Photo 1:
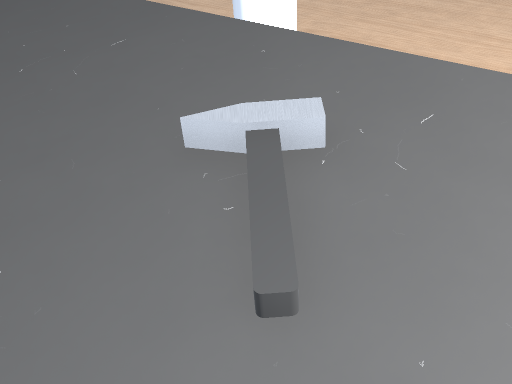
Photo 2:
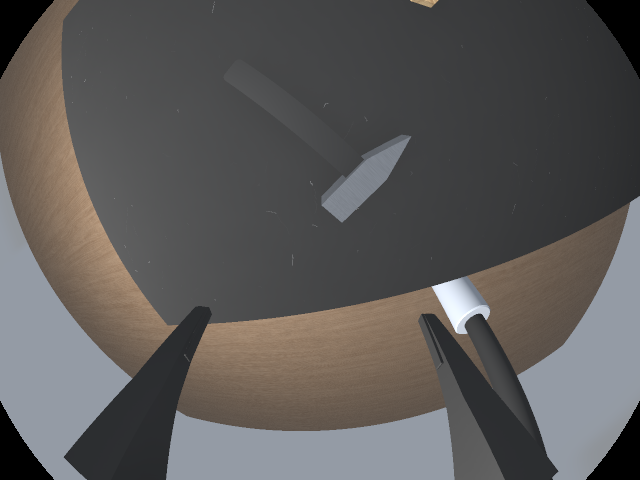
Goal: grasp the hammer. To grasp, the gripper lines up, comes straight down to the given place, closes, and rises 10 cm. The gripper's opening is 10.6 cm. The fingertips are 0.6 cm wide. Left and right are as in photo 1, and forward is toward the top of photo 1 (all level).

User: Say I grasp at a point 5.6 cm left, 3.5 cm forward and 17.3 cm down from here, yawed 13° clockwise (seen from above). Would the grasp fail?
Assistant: No
